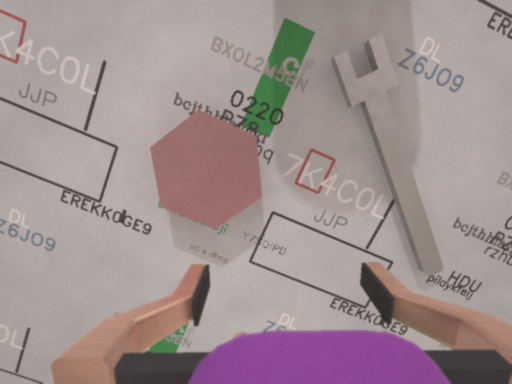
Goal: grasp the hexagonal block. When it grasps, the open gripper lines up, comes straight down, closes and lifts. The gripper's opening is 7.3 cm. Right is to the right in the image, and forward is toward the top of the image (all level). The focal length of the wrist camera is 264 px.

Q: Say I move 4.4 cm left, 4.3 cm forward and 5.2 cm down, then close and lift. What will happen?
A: It's held firmly, and lifts cleanly.
